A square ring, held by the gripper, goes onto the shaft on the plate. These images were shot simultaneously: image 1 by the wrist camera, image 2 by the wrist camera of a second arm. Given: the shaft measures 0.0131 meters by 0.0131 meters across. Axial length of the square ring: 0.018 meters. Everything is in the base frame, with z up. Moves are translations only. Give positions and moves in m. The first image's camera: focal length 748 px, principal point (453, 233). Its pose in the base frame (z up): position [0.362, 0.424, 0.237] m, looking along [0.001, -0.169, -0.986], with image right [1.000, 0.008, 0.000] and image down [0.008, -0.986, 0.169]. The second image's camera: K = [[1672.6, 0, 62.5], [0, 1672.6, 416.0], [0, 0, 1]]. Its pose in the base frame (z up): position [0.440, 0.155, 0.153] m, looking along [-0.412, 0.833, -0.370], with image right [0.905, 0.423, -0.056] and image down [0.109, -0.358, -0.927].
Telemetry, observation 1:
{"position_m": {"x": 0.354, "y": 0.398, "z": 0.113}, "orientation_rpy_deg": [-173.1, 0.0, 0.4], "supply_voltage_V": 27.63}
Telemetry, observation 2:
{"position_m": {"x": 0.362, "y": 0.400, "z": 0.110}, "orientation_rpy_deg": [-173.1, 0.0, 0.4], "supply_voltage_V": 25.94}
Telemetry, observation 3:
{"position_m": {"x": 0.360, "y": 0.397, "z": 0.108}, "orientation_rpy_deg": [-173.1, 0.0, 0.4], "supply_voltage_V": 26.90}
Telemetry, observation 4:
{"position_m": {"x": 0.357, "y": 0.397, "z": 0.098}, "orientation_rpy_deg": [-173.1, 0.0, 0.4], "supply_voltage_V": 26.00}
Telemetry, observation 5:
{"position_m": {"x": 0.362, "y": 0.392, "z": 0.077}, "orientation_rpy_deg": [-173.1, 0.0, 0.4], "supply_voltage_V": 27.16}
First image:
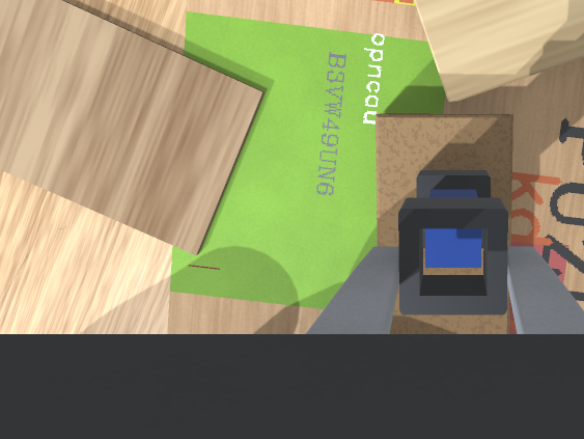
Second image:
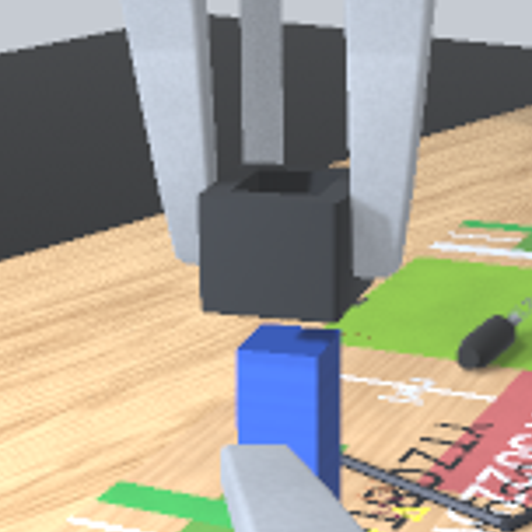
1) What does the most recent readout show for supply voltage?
27.16 V
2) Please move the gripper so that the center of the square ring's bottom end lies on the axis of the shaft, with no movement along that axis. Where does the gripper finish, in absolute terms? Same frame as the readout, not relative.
{"x": 0.362, "y": 0.392, "z": 0.077}
